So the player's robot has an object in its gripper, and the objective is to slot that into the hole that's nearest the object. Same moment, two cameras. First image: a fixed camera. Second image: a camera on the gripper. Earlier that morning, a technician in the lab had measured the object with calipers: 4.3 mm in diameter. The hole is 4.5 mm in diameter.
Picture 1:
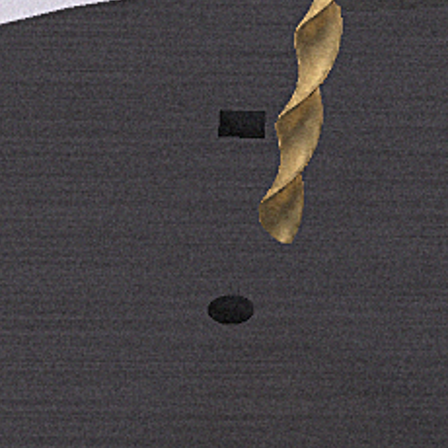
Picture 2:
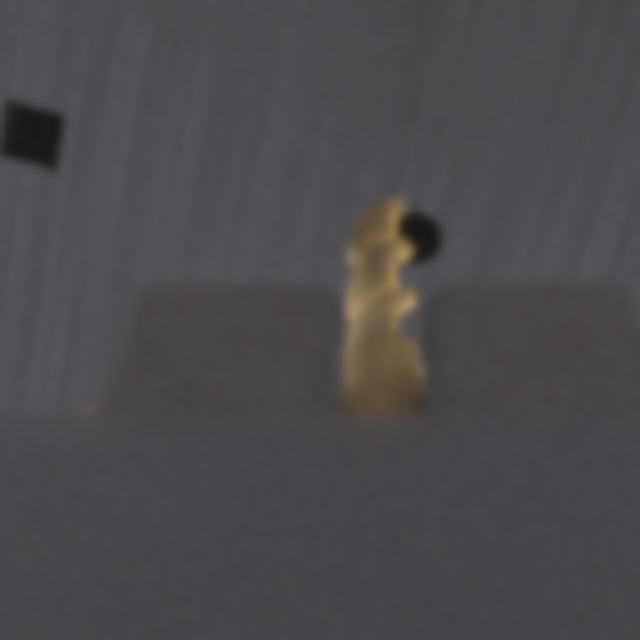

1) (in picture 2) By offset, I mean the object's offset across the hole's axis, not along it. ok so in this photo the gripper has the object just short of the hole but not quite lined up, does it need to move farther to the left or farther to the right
farther to the right
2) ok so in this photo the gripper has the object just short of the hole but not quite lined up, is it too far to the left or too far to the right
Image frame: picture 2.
too far to the left
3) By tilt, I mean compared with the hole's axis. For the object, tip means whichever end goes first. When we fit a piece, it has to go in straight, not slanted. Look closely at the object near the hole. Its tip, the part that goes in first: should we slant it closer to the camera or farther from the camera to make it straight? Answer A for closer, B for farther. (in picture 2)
A
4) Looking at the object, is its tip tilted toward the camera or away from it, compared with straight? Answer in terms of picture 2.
away
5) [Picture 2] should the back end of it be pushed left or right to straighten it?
left
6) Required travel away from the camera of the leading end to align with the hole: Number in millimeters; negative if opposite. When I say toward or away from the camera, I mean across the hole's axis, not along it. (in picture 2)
4.4
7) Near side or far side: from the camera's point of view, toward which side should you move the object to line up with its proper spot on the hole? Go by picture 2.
Far side
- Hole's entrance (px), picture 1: x=231, y=309
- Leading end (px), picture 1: x=276, y=230
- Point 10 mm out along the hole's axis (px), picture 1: x=229, y=227
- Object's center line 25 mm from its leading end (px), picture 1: x=319, y=28
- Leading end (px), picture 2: x=379, y=216
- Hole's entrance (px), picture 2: x=413, y=238
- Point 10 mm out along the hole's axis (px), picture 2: x=402, y=294
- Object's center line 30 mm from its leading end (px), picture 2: x=382, y=355
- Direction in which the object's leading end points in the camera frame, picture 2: [-0.01, -0.42, 0.91]
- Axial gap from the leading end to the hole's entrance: 7.4 mm
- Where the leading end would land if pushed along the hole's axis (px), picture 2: x=389, y=178
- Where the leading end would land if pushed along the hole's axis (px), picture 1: x=276, y=290
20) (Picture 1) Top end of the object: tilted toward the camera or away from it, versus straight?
Toward
